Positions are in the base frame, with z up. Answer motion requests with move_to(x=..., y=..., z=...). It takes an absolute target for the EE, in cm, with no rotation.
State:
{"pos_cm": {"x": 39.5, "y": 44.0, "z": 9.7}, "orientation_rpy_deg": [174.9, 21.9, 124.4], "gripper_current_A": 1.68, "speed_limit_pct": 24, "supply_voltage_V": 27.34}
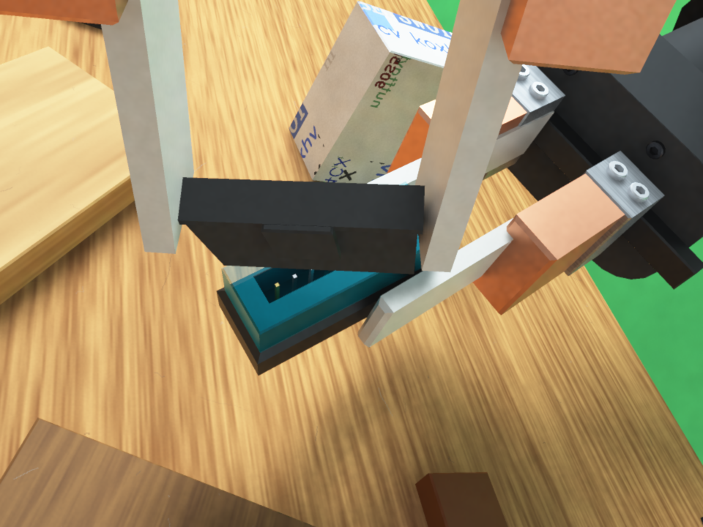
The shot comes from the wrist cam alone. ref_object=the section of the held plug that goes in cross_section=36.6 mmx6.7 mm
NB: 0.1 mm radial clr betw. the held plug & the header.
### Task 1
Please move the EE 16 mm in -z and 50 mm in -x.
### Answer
move_to(x=34.5, y=44.0, z=8.1)
